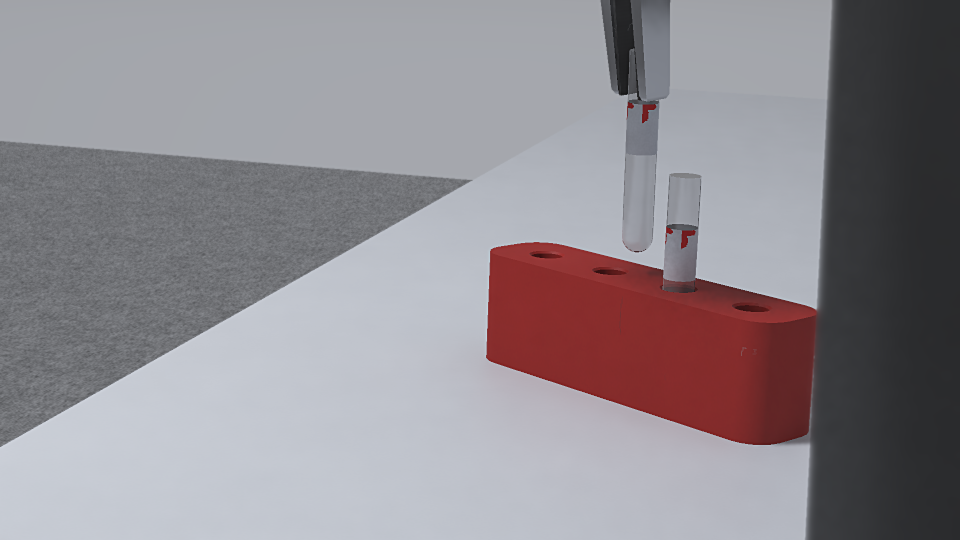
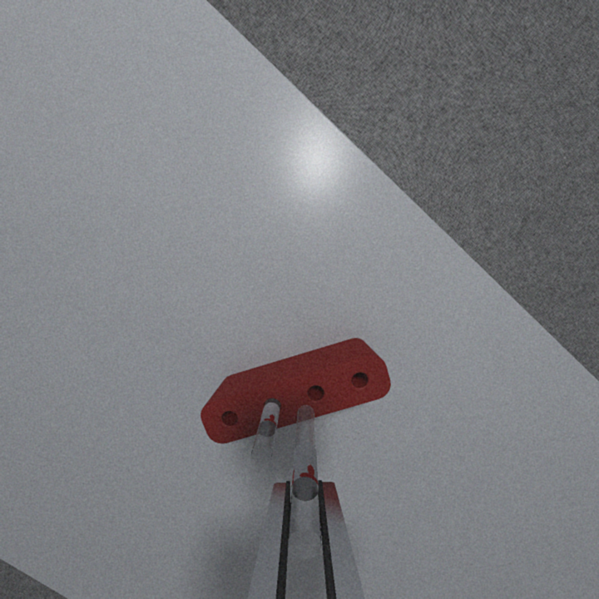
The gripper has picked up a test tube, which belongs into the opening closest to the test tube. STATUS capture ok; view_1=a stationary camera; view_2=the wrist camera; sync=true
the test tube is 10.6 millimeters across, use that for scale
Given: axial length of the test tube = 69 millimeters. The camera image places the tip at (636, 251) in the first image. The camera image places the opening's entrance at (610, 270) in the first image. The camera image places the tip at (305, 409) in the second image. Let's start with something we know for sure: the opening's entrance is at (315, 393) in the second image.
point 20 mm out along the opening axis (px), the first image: (613, 213)
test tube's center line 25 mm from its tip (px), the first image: (639, 179)
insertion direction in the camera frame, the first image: [-0.04, 0.98, 0.21]
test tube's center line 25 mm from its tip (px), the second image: (305, 438)
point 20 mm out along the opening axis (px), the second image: (318, 413)
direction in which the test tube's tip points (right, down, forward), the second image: [0.03, -0.11, 0.99]
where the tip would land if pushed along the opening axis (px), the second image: (305, 401)
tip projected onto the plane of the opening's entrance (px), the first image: (635, 274)

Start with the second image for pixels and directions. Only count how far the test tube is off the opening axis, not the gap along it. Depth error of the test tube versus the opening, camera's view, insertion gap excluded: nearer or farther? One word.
farther

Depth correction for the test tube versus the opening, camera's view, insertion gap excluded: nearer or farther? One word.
nearer

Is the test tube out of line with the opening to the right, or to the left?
left

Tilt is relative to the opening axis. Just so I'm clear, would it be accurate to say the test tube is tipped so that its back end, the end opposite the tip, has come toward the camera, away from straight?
Yes

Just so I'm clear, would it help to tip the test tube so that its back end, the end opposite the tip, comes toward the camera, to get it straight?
No

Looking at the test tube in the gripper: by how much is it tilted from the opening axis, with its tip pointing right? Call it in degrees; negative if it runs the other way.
2
